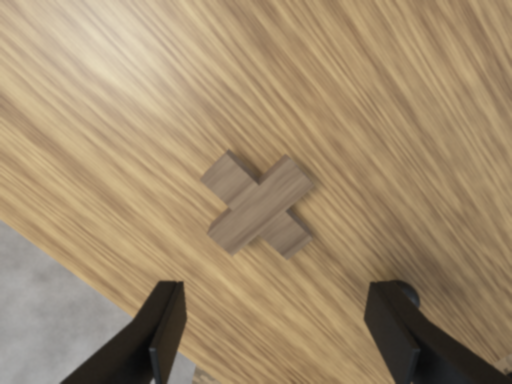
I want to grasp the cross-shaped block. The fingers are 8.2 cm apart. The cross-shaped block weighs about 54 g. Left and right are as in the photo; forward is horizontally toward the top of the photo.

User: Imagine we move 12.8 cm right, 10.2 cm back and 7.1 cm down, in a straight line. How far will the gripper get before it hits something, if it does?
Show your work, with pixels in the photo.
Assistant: Path of the gripper's tip: [276, 300] to [417, 337]
Height above the table: 10.9 cm to 3.8 cm
Nothing is in the way.
Answer: All the way

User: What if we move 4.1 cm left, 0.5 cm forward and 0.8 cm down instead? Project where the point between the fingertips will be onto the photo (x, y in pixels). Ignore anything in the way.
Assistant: [190, 280]

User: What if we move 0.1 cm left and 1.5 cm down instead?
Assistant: [272, 279]

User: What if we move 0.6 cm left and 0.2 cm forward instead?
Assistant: [262, 296]

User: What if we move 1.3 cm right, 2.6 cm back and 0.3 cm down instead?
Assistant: [300, 338]

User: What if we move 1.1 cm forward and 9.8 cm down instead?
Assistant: [267, 201]

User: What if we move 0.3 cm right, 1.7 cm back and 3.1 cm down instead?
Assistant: [277, 285]

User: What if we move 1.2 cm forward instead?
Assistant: [277, 279]
